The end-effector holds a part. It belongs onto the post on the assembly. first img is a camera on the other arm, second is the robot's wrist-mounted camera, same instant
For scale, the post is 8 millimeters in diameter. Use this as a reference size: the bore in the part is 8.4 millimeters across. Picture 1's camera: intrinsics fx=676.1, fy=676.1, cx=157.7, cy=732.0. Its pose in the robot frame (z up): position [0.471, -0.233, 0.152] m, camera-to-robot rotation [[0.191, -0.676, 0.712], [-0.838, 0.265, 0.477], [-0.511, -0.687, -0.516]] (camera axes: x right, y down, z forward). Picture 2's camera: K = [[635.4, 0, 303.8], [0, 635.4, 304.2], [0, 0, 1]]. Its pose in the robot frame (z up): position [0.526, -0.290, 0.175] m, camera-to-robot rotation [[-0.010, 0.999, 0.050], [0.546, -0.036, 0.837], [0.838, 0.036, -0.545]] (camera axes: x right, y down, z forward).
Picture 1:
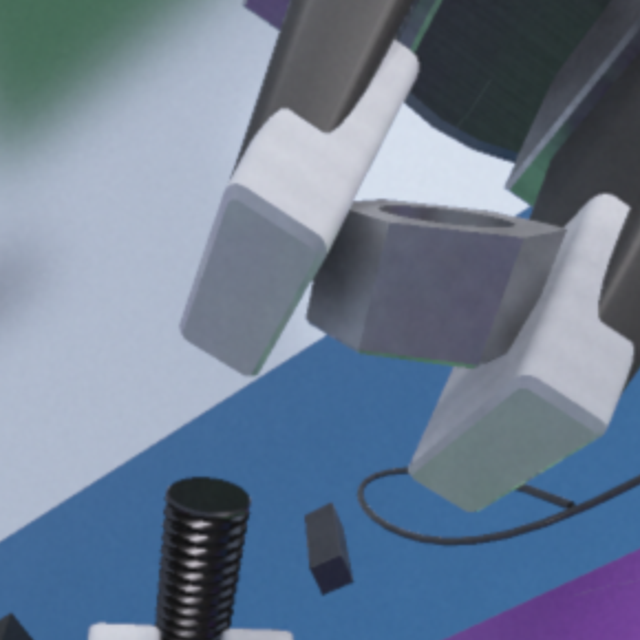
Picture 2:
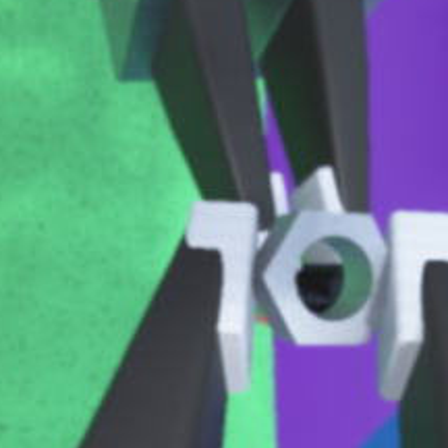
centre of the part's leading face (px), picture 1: [410, 337]
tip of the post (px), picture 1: [208, 494]
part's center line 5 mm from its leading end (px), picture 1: [435, 250]
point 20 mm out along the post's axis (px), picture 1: [243, 211]
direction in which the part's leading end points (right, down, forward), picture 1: [-0.07, 0.72, 0.69]
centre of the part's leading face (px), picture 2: [308, 277]
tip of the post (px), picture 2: [356, 292]
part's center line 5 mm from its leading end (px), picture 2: [327, 278]
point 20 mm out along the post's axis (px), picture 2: [440, 299]
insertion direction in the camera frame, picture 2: [-0.37, -0.06, 0.93]
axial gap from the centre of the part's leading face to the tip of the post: 14 mm
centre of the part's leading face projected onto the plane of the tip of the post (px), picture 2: [266, 275]
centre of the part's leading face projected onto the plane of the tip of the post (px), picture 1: [354, 527]

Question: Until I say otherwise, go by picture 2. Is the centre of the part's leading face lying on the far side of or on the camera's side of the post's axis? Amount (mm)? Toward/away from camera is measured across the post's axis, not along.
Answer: 13 mm to the camera's side

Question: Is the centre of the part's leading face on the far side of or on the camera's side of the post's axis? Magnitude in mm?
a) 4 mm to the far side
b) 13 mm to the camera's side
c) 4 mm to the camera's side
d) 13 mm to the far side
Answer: b

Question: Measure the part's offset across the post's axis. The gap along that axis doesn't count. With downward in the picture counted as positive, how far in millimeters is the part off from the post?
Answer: -1 mm

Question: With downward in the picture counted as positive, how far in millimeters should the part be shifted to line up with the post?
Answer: +1 mm

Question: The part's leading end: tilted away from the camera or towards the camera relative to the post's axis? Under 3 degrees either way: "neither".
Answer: neither

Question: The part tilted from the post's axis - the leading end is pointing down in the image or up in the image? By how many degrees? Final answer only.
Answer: 0 degrees

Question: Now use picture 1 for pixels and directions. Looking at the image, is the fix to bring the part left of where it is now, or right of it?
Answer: The fix is to bring it left.
